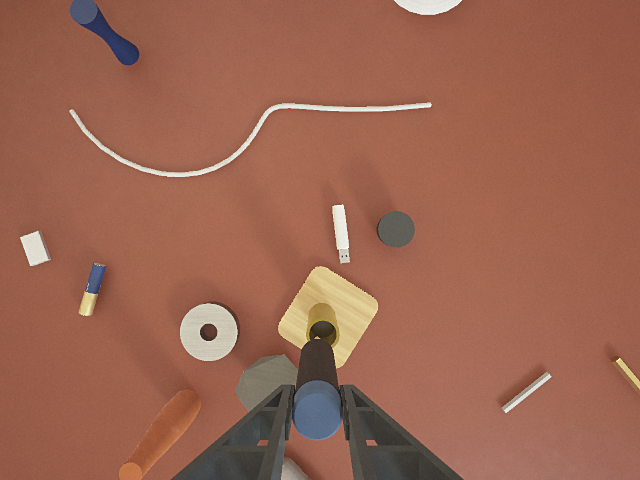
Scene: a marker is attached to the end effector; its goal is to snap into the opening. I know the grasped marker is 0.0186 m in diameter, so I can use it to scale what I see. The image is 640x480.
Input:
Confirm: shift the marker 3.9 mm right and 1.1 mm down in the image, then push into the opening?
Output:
Yes. It's already straight, so go ahead.

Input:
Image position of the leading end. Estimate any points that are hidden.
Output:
(317,337)

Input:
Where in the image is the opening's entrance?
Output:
(322,334)

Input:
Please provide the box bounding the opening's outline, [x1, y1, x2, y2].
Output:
[309, 320, 336, 348]

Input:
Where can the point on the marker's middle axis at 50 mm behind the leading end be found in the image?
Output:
(317,361)

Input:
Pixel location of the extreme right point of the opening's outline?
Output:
(336,334)

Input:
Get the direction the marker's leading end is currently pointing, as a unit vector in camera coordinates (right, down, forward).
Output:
[0.00, 0.00, 1.00]

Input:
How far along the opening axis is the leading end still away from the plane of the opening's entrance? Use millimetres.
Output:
Unclear from nearly end-on: about 1 to 30 mm. A look from the side would settle it.

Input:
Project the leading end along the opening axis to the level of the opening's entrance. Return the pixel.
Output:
(317,332)

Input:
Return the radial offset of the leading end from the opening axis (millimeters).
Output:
4.1 mm
